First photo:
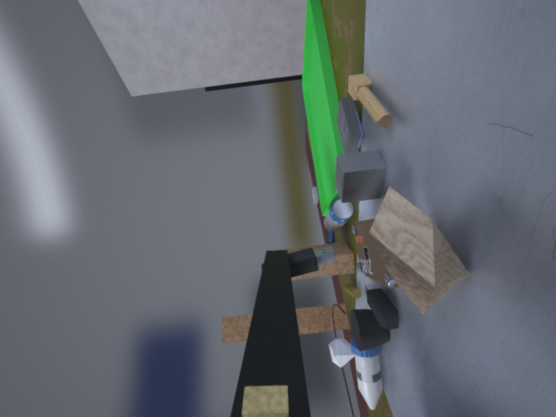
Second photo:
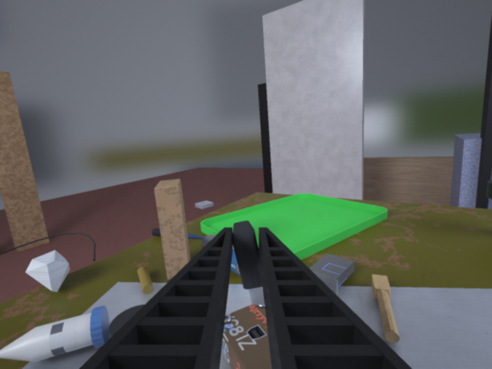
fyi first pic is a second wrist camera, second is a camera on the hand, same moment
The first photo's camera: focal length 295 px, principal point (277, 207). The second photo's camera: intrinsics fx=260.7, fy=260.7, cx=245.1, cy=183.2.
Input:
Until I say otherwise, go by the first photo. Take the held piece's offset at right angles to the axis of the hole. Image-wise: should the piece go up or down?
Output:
Down
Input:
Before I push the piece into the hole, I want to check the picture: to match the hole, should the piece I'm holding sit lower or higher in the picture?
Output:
lower
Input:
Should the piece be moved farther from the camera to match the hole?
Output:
Yes
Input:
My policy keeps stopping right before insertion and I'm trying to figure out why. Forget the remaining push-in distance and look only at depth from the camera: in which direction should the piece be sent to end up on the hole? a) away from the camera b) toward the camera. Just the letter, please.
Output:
a
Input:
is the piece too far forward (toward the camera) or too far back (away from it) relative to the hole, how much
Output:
too far forward, 1.7 mm
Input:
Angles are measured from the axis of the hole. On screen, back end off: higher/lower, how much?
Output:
Lower, 8°
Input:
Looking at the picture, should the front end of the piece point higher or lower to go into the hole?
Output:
lower
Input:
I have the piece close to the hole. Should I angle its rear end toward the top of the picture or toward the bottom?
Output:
Top
